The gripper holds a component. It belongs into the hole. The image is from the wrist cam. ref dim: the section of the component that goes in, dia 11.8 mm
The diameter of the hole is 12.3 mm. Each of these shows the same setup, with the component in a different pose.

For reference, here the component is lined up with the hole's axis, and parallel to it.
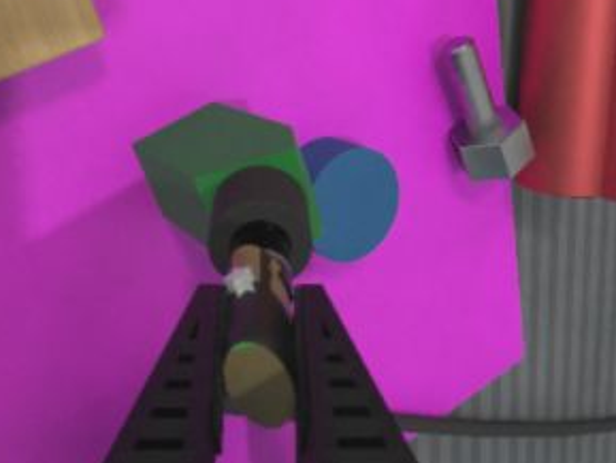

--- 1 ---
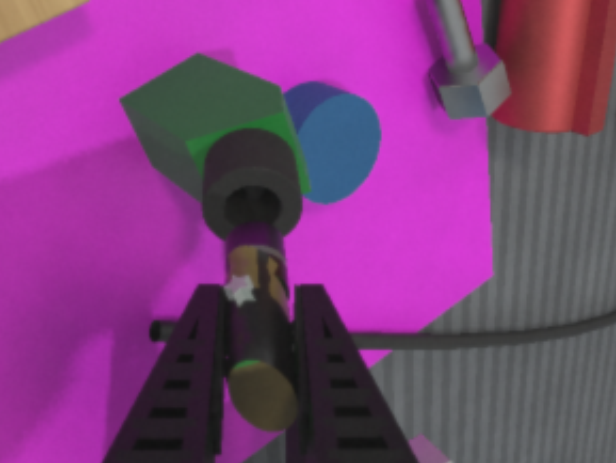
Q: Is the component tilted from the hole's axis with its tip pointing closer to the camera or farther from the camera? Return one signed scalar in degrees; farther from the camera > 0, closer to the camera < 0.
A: 0
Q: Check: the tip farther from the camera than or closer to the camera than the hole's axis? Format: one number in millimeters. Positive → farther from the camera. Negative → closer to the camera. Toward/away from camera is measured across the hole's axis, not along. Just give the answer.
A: -0.1
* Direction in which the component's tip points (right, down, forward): [-0.06, -0.52, 0.85]

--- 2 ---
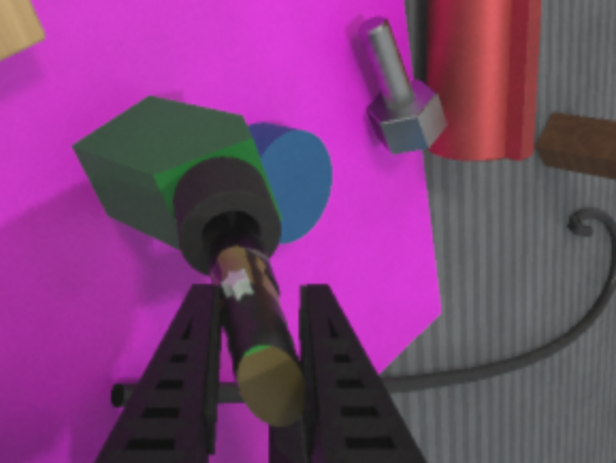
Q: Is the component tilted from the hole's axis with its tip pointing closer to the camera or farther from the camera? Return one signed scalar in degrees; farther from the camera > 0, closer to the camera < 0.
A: 0
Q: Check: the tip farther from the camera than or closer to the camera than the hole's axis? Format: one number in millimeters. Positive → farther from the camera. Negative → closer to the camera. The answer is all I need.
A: 0.0
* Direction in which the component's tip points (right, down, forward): [-0.20, -0.42, 0.89]

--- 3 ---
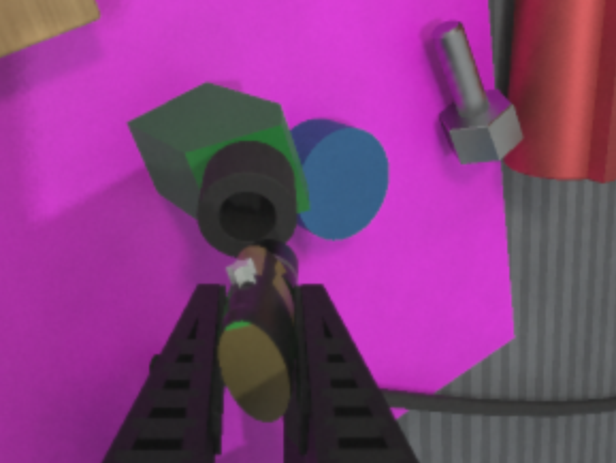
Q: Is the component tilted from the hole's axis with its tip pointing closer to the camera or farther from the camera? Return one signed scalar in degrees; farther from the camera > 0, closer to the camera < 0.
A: +9
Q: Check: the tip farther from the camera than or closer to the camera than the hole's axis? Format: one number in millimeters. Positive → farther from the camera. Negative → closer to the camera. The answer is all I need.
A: +4.6
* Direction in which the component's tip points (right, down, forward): [0.06, -0.27, 0.96]

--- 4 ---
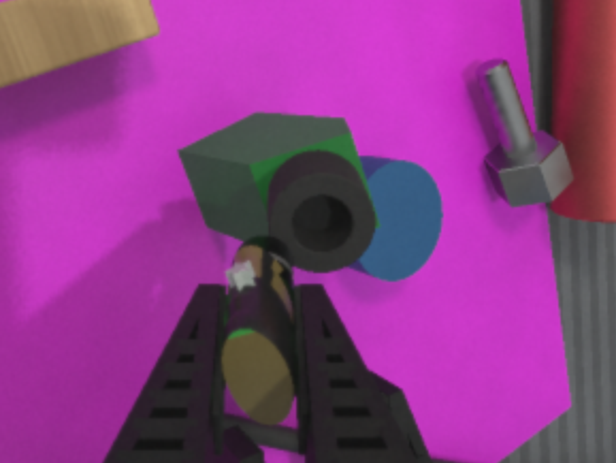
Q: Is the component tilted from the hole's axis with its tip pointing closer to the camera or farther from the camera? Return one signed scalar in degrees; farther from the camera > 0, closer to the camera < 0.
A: -3
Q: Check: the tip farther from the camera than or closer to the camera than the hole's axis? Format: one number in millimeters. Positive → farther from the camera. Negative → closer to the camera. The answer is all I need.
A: +6.2
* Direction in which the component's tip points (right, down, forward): [0.02, -0.32, 0.95]

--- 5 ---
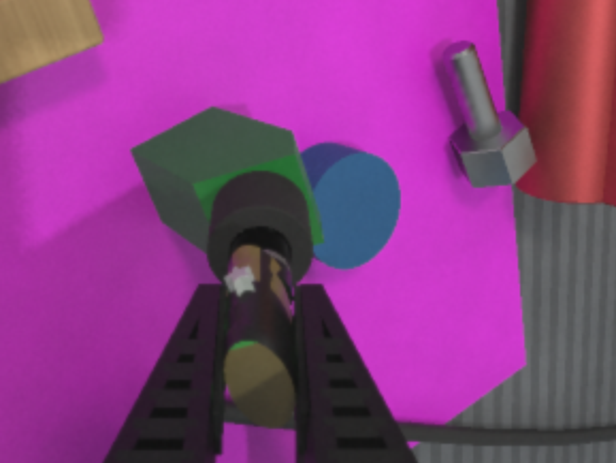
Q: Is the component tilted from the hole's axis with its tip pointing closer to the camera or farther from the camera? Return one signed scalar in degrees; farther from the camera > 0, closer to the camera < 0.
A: 0
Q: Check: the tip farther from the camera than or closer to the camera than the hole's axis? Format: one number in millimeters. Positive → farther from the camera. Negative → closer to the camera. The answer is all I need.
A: -0.1
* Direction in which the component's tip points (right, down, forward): [-0.01, -0.39, 0.92]

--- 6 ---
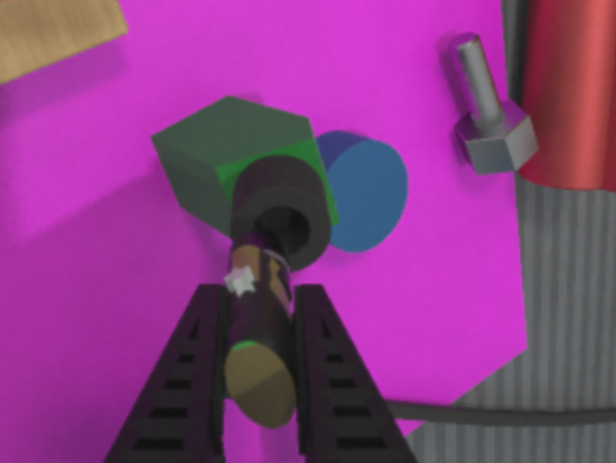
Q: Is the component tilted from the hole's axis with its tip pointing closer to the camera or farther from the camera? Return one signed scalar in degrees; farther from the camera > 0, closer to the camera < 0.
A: 0
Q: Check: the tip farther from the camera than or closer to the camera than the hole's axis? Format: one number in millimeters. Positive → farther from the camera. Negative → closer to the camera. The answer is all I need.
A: -0.4
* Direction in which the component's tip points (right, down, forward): [-0.03, -0.40, 0.92]

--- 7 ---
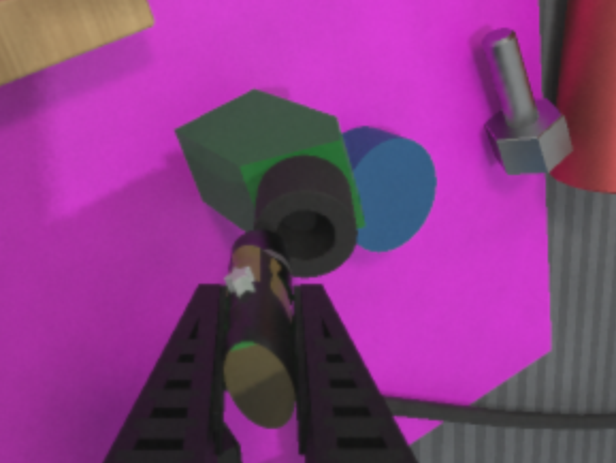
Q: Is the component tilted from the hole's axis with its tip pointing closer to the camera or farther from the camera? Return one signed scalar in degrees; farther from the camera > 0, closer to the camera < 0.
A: +1
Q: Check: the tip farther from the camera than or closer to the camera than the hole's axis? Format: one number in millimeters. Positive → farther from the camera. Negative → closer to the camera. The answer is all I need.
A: +0.8
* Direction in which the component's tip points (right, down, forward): [-0.01, -0.40, 0.92]
